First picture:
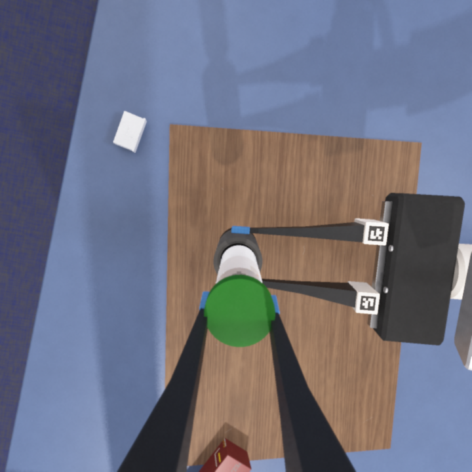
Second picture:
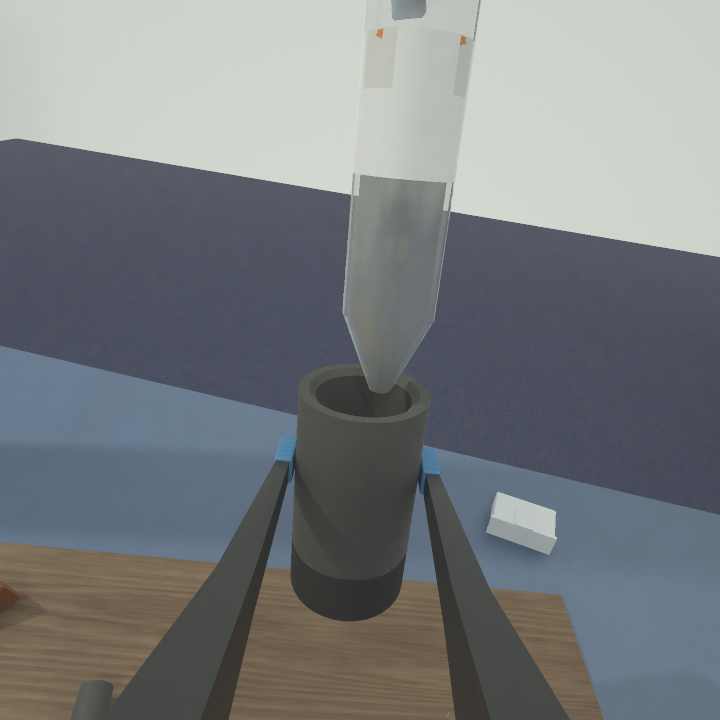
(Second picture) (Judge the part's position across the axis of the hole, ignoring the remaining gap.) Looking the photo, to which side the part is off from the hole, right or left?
Right

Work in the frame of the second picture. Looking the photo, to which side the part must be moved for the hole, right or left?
Left
